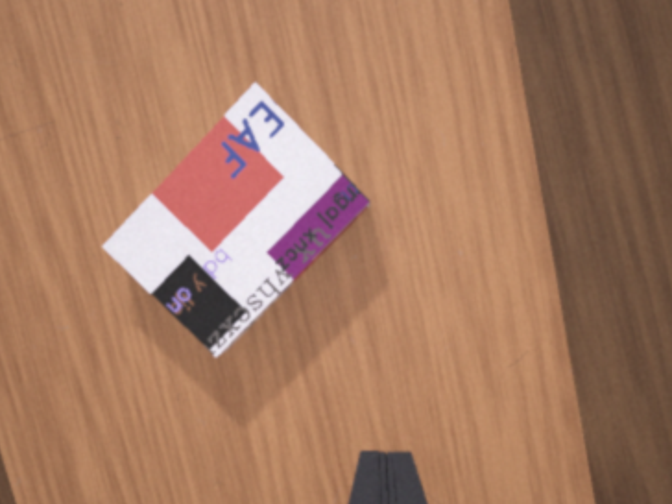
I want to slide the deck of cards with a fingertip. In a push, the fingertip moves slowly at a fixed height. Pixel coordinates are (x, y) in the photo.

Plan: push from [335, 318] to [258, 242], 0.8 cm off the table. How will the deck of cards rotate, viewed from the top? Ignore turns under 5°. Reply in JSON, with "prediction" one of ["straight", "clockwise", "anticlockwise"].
{"prediction": "straight"}
